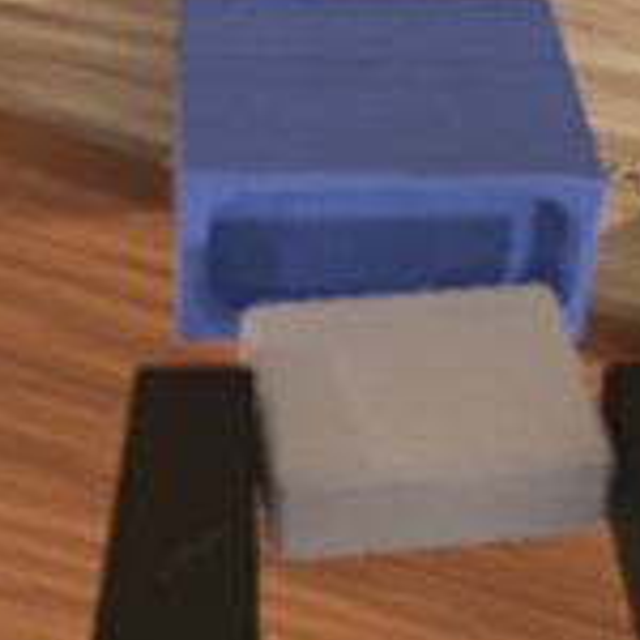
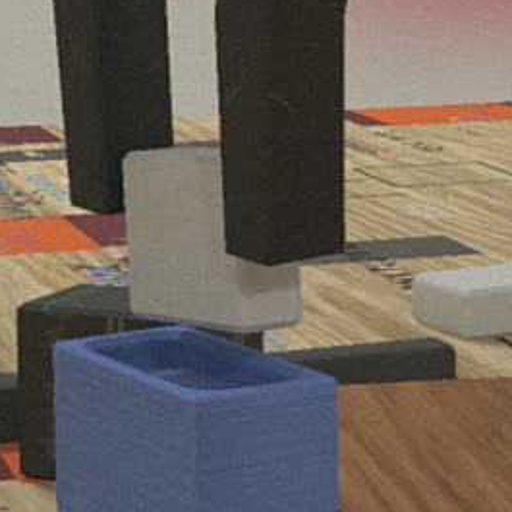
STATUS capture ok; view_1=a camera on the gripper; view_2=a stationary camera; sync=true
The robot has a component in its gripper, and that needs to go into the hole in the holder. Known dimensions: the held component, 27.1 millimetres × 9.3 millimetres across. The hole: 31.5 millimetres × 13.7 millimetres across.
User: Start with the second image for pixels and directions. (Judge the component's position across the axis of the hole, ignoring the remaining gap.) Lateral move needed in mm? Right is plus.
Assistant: -3 mm
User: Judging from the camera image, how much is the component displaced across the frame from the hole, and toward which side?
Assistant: 3 mm toward the right
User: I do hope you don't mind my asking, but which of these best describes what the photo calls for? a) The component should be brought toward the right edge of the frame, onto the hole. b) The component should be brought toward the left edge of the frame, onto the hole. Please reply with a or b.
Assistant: b
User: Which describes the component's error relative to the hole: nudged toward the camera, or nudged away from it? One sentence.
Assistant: It's nudged away from the camera.
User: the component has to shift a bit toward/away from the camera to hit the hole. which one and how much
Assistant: toward, 2 mm
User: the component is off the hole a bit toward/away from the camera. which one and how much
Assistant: away, 2 mm
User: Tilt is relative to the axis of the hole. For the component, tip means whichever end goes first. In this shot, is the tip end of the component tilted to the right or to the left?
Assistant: It's tilted to the right.
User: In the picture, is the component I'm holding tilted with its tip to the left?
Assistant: No
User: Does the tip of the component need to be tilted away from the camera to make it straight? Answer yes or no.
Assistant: yes
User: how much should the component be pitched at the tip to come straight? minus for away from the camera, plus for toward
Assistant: -4°
